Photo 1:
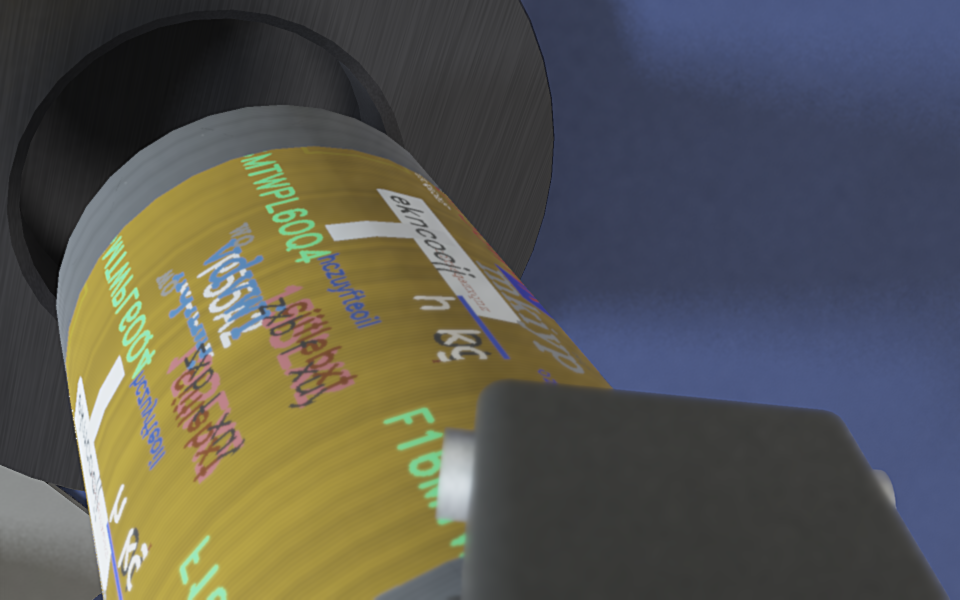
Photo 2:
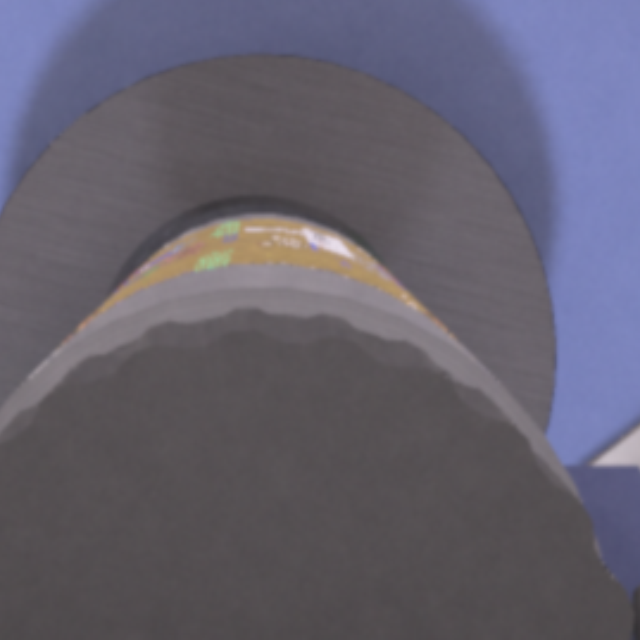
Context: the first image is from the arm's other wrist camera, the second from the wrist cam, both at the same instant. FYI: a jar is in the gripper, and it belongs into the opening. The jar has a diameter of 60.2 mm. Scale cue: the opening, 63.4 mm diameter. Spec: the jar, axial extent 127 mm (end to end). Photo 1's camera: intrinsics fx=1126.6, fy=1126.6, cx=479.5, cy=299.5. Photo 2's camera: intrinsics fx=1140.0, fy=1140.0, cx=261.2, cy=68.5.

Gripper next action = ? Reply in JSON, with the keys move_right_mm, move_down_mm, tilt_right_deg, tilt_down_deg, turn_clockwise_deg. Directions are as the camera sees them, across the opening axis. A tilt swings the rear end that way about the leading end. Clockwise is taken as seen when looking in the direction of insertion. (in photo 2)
{"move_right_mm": -1.1, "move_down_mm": 0.6, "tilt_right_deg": 1, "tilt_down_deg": -1, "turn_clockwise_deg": 0}
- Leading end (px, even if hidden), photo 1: [266, 288]
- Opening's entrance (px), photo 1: [221, 205]
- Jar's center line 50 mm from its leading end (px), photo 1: [364, 493]
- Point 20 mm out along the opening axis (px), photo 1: [249, 260]
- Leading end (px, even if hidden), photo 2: [261, 377]
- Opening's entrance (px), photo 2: [255, 357]
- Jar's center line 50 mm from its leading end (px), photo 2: [261, 448]
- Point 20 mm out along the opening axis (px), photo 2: [255, 373]
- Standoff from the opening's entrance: 27.4 mm
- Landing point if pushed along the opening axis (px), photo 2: [260, 354]
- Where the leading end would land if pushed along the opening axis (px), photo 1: [225, 211]
